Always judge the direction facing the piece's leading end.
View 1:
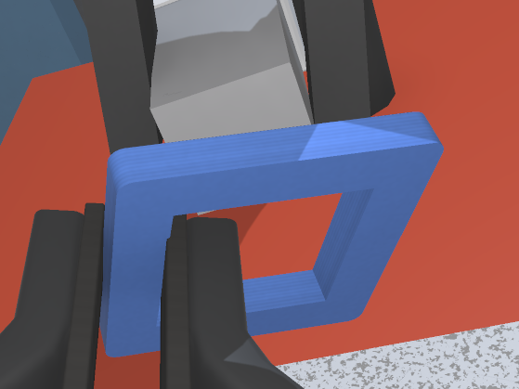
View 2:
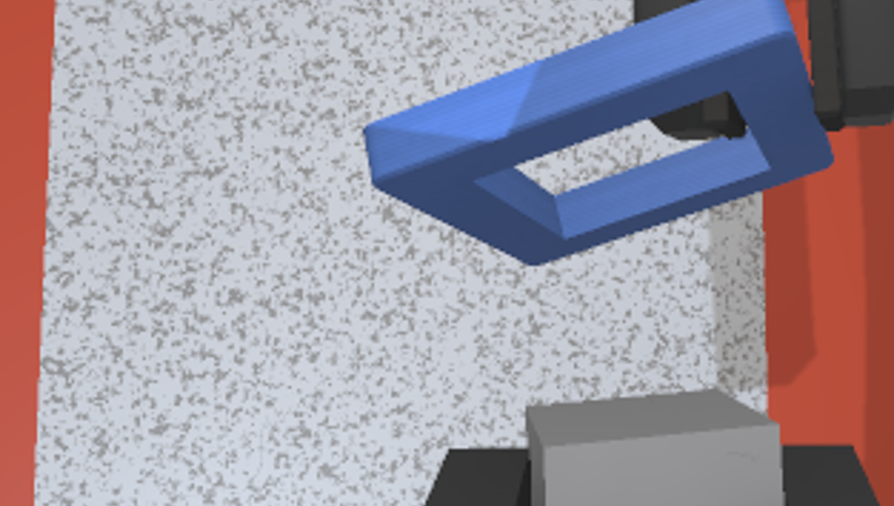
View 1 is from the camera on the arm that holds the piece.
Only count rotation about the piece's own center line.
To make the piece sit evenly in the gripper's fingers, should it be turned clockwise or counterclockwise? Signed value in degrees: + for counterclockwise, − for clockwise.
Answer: -2
